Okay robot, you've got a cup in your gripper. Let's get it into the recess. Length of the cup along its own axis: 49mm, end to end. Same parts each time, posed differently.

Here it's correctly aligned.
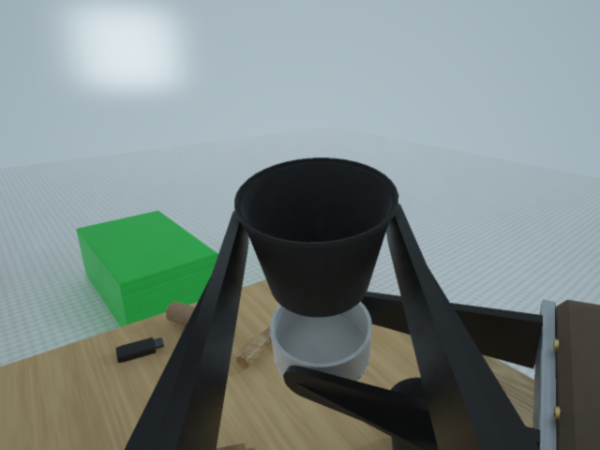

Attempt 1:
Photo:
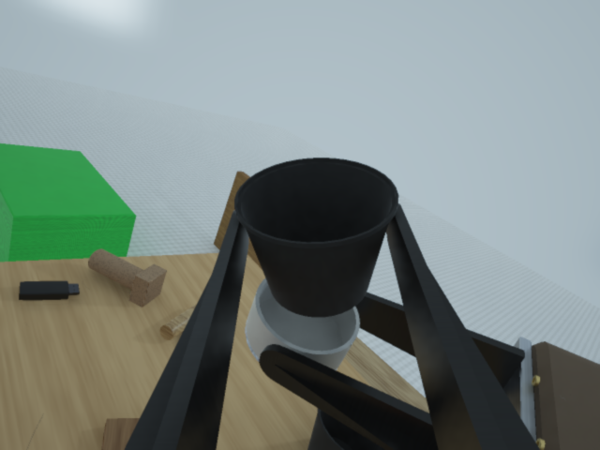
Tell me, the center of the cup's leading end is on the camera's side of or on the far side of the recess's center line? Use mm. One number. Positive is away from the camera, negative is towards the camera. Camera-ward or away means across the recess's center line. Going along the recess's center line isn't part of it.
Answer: 5
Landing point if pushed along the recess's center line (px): (309, 299)

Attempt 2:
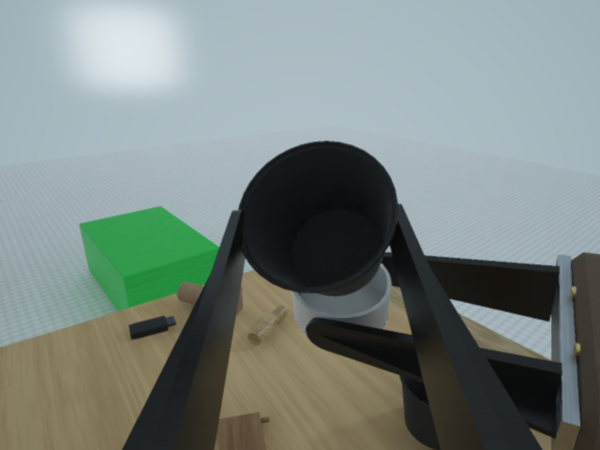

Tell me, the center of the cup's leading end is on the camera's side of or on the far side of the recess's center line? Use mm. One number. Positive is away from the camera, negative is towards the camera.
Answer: 0
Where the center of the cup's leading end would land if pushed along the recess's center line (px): (335, 280)

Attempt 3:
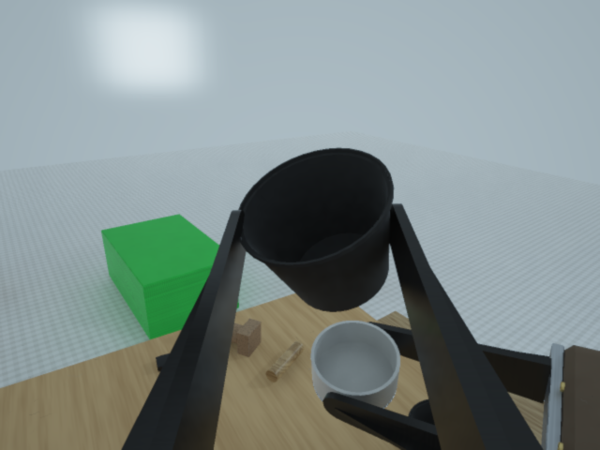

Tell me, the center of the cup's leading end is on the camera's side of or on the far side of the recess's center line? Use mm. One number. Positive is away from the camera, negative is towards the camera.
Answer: -6
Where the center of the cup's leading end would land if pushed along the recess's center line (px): (339, 362)

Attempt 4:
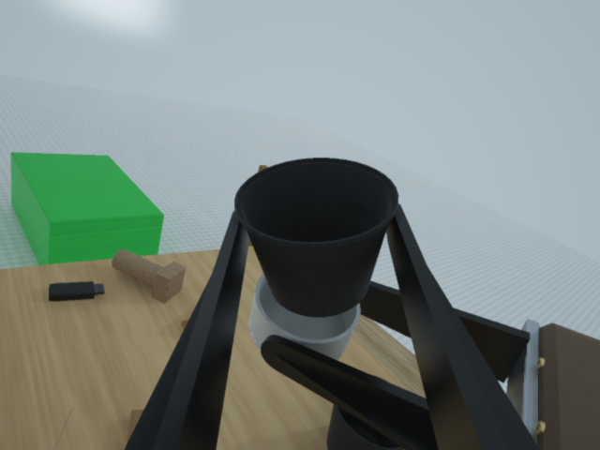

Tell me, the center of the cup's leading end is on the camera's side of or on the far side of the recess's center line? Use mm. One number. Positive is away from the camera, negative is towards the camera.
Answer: 1
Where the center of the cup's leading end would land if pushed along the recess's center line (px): (312, 297)

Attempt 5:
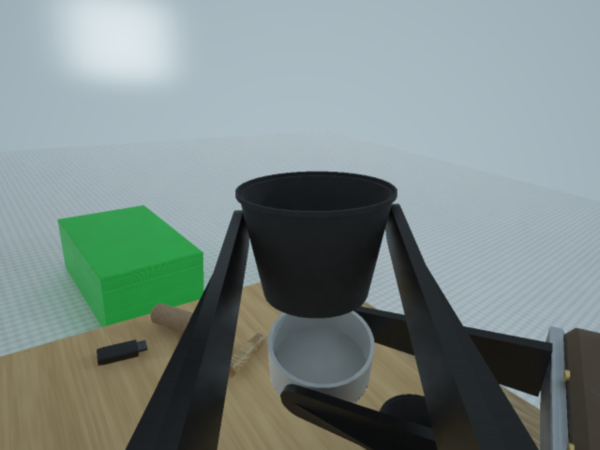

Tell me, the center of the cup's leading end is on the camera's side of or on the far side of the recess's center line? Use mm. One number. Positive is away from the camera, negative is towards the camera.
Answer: 1
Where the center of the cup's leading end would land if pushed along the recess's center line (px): (313, 336)

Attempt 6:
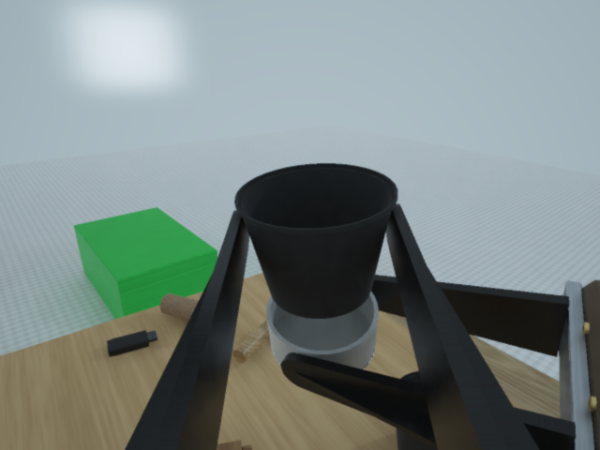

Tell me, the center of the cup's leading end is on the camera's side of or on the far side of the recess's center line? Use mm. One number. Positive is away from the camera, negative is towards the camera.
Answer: 4
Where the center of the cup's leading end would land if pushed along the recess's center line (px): (320, 301)

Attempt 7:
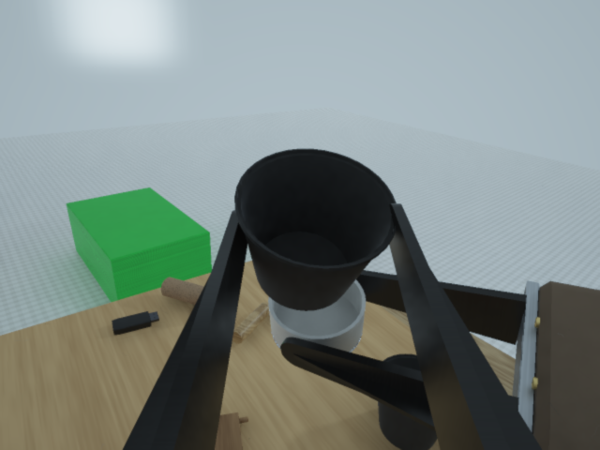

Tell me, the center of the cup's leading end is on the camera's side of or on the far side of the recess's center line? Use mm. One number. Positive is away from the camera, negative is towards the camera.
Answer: -5
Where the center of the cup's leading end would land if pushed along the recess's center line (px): (304, 305)
